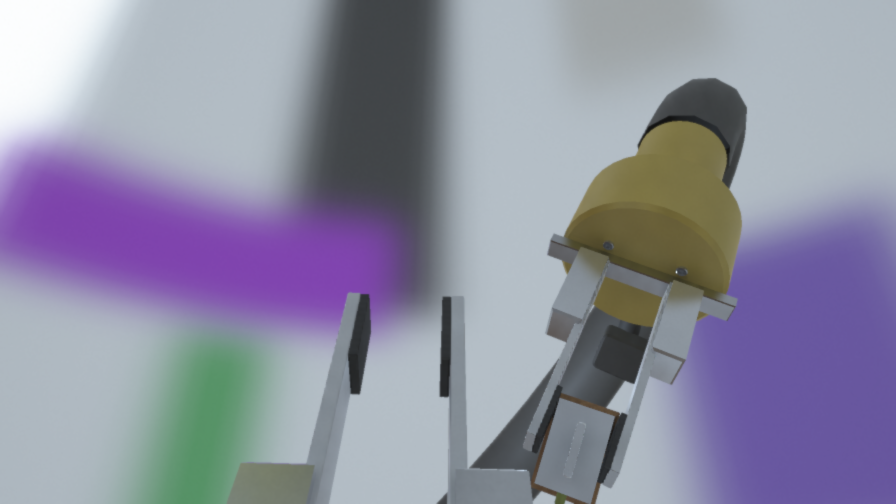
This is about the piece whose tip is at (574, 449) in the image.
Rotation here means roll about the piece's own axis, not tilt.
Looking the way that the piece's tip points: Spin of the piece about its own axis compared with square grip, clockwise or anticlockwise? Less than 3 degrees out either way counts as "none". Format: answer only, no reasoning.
clockwise
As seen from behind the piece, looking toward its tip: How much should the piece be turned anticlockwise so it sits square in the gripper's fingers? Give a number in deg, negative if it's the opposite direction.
5
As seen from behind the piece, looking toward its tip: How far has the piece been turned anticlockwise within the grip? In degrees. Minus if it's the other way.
-5
